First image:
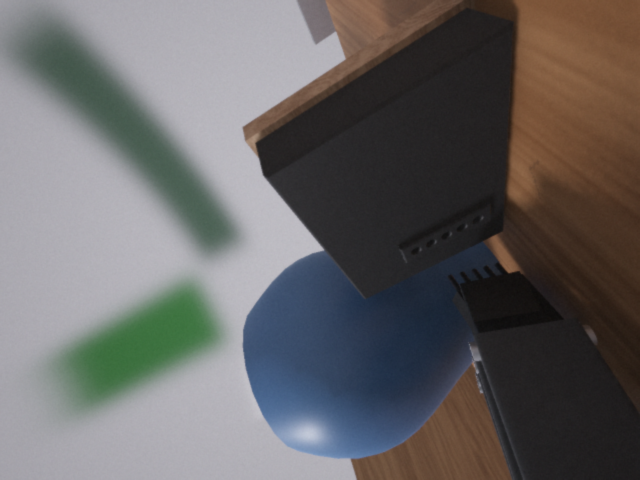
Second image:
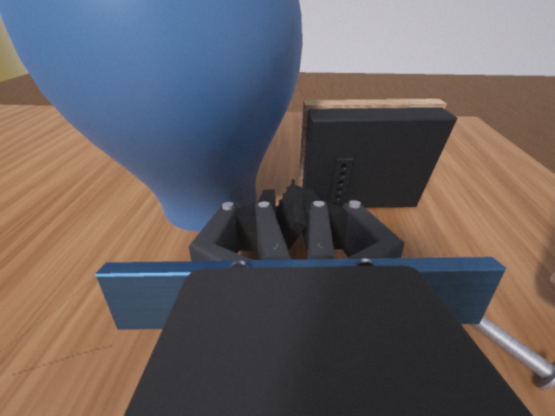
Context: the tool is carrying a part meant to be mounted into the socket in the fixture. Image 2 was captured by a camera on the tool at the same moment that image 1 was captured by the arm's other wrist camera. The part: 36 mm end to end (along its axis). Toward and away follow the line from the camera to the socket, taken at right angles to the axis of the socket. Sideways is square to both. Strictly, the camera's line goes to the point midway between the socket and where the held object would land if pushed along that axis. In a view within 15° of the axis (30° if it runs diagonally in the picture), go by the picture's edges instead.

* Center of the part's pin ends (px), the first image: (473, 270)
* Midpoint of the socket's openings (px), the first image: (446, 235)
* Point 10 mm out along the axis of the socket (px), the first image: (465, 259)
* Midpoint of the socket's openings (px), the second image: (340, 182)
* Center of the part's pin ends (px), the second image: (284, 194)
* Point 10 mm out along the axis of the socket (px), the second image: (344, 194)
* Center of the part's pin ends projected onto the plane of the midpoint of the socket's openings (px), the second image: (284, 194)
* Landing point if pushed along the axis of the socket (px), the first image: (473, 269)
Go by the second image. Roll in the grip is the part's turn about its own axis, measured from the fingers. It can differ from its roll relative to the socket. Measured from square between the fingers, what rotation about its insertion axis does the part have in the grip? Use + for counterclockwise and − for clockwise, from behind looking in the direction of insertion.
-25°
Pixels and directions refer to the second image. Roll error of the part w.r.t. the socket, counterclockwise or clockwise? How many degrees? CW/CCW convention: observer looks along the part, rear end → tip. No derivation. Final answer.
Clockwise, 25 deg
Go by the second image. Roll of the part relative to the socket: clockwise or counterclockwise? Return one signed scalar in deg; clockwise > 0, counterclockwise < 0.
25
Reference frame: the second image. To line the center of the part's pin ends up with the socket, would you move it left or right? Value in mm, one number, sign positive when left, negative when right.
-31.2
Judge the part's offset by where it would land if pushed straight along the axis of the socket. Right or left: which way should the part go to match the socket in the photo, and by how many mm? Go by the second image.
Right, 31.2 mm
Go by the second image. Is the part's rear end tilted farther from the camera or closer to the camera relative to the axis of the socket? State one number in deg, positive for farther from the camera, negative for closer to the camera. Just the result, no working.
0
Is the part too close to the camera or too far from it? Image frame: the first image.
Too far
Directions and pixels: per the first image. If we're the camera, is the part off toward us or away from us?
away from us
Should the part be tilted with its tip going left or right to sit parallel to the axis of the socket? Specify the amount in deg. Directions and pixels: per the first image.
0 deg
